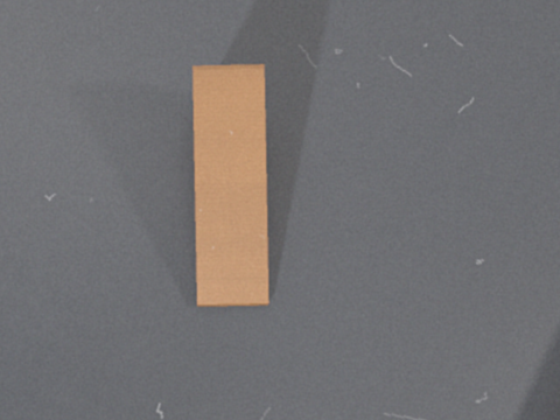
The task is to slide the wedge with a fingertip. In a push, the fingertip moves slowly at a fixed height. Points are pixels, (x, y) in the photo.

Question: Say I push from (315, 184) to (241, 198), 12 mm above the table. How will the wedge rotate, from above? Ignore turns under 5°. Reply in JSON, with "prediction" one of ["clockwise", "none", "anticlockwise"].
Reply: {"prediction": "clockwise"}
